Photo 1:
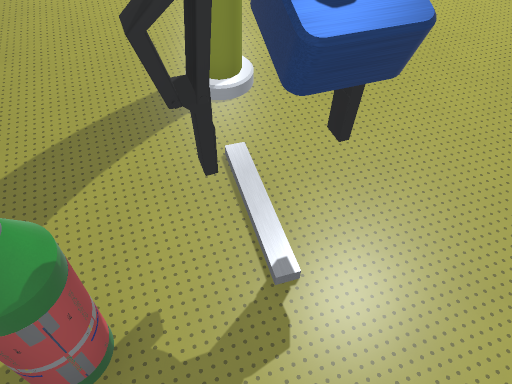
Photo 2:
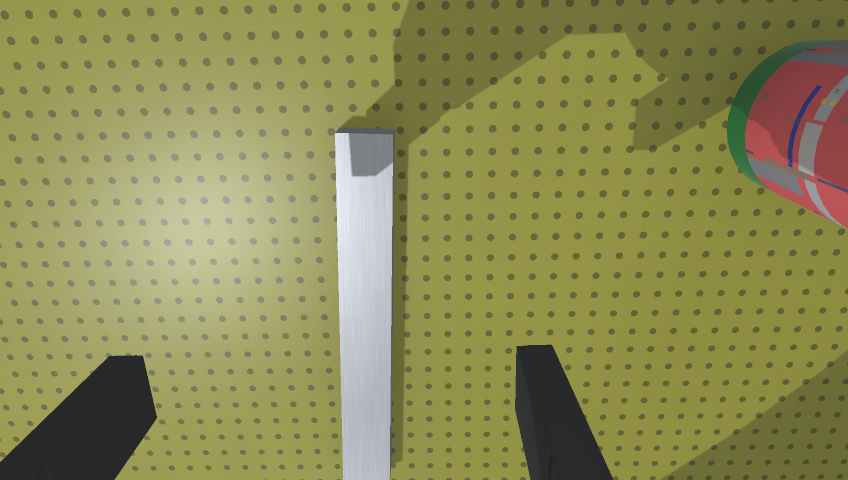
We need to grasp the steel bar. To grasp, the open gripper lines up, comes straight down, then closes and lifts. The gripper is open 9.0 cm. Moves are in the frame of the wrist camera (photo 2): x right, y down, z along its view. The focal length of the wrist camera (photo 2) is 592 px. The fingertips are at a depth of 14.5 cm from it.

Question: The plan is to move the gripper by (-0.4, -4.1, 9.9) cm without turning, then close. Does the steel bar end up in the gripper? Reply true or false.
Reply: true

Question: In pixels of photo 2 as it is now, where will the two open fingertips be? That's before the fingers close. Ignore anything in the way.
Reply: (250, 228) and (468, 222)

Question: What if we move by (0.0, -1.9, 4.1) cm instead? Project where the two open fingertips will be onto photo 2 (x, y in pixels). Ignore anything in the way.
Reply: (210, 295) and (495, 287)

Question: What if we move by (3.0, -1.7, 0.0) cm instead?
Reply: (270, 317) and (636, 307)
